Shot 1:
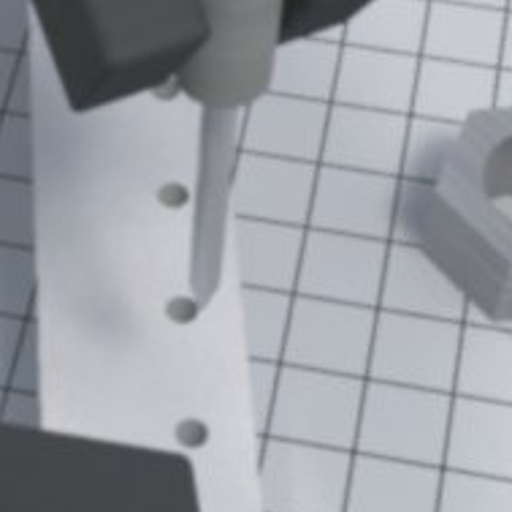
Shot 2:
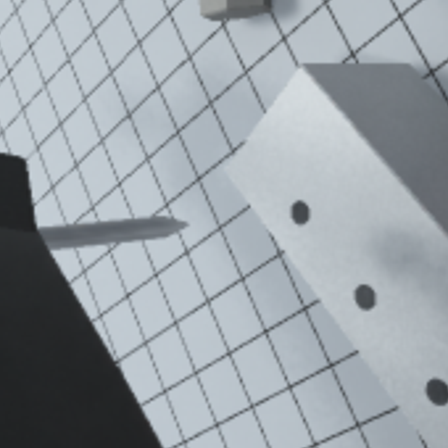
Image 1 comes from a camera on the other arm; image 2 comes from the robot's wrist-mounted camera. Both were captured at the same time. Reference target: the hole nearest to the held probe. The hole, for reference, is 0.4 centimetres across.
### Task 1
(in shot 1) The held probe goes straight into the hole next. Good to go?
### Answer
Yes. It's lined up and straight, so slide it straight in.
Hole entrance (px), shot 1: [191, 433]
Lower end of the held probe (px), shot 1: [202, 309]
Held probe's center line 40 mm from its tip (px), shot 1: [226, 35]
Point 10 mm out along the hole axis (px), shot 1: [196, 385]
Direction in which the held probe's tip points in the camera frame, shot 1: [0.01, 0.50, 0.86]
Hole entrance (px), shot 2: [300, 212]
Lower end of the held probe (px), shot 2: [188, 224]
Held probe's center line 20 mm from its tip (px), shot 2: [81, 235]
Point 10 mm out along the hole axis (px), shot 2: [255, 217]
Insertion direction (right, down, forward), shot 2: [0.85, -0.05, 0.52]
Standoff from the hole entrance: 24.2 mm
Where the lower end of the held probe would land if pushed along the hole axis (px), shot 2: [300, 212]
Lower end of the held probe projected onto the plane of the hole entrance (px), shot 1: [190, 432]
